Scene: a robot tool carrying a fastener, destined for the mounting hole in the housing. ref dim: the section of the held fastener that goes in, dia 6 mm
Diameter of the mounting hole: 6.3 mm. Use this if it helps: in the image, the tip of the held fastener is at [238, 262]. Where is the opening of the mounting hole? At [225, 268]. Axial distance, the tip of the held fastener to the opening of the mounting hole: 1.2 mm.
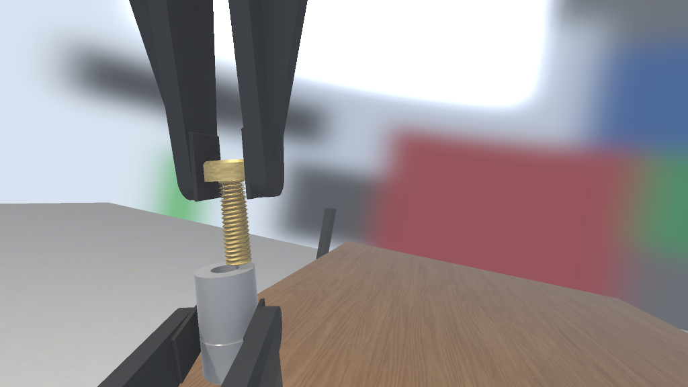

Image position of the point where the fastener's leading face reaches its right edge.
[251, 260]
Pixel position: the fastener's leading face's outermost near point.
[239, 265]
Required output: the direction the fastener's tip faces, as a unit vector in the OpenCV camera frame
[0.06, 0.99, 0.08]
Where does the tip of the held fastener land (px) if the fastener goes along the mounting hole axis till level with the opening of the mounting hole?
[239, 267]
